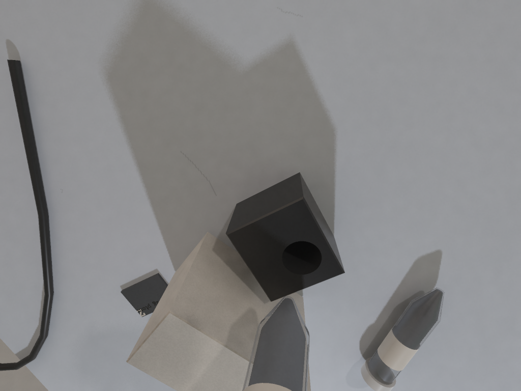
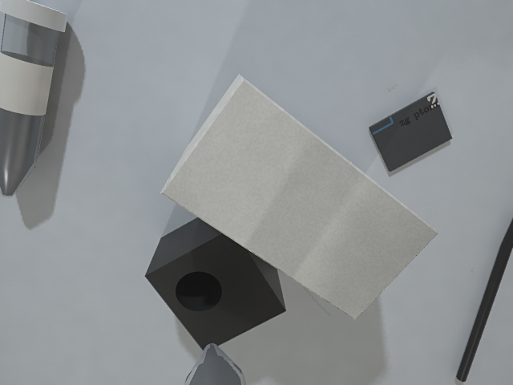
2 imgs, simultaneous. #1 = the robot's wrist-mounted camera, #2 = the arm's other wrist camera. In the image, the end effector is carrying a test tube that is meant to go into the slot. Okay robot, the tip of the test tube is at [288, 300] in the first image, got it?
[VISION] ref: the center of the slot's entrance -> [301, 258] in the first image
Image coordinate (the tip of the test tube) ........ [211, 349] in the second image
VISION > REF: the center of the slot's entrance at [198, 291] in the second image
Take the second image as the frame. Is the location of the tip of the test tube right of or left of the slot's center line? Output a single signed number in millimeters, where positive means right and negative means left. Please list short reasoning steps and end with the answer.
Tip at [211, 349], slot at [198, 291]
Gap along the axis ≈ 31.2 mm
Pushed straight in, it lands at [215, 294]
Its miss has a component of 17.1 px right
Scale that way ≈ 2.47 px/mm
Offset = 17.1 / 2.47 = 6.9 mm
Answer: 6.9

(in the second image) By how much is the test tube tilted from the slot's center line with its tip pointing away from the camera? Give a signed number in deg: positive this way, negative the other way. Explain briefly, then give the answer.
If it were straight, the test tube would be seen about 41° from end-on
It's seen about 38° from end-on
Its back end leans 41 - 38 = 3° towards the camera, so its tip points away from the camera
Answer: 3

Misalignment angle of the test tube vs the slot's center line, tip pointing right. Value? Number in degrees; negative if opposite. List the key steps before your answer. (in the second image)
Tip at [211, 349]
10 mm back along its center line: [213, 371]
If it were straight, that would be at [209, 372]
The difference has a component of 3.5 px right
At about 3.31 px/mm, that's 3.5 / 3.31 = 1.1 mm
Its back end leans asin(1.1 / 10) = 6° that way, so its tip points left
Answer: -6
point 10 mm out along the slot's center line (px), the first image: [302, 270]
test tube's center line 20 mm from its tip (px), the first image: [281, 345]
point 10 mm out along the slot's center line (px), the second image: [196, 306]
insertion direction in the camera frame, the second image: [-0.06, -0.32, 0.95]
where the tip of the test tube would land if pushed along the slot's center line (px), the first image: [287, 255]
